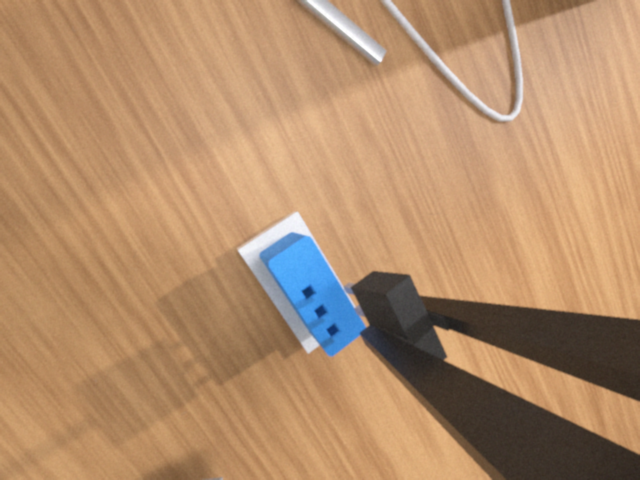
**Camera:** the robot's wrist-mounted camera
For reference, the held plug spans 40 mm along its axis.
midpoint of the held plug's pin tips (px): x=358, y=309
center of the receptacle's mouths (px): x=320, y=312
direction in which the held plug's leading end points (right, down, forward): [-0.43, 0.02, 0.90]
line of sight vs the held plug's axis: 34.6°
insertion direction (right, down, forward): [-0.29, -0.08, 0.95]
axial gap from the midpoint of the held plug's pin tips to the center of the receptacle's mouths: 1.2 cm
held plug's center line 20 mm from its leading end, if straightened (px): x=378, y=322
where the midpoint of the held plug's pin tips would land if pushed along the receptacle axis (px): x=348, y=302
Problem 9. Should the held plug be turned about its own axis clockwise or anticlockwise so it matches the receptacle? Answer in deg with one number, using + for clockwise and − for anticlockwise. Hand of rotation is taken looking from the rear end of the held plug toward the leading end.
-4.7
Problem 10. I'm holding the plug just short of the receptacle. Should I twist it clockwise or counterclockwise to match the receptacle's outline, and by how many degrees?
Counterclockwise, 4.7 degrees.
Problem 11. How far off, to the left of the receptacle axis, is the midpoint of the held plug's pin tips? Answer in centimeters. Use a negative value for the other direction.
-1.5
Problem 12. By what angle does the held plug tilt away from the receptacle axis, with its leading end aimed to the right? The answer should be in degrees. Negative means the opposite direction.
-8.7
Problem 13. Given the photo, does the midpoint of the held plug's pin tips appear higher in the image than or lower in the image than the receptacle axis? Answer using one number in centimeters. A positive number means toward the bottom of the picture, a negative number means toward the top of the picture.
-0.3
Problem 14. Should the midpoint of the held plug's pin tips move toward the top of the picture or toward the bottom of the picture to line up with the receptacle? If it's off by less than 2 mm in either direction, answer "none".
down
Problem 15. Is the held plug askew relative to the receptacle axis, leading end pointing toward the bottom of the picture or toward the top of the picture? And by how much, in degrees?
down, 5.7°
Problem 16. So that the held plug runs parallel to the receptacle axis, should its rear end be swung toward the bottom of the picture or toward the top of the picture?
down
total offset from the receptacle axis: 1.5 cm
